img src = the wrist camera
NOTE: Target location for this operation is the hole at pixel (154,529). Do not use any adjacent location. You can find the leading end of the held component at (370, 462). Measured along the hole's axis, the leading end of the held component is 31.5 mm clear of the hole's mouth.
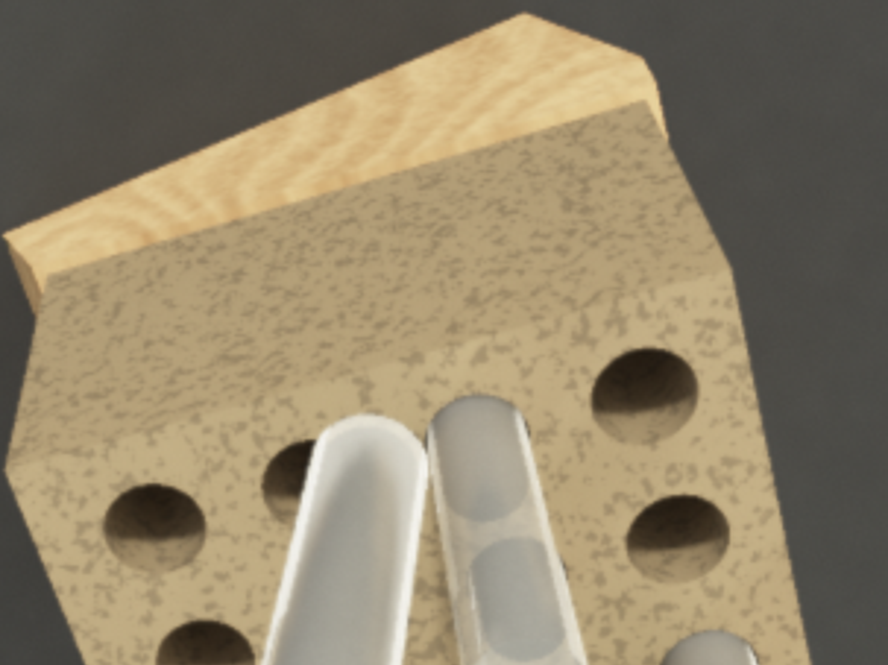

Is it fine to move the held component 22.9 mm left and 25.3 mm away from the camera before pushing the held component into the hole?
Not yet. Swing the held component's tail end 8 degrees right, pivoting on its tip. Then make that move, and push it straight in.
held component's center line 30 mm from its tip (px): (340, 622)
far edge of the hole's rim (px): (156, 574)
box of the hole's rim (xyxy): [103, 483, 206, 573]
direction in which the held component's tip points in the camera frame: [0.14, -0.52, 0.84]
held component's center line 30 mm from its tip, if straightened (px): (386, 625)
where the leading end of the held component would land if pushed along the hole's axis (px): (356, 329)
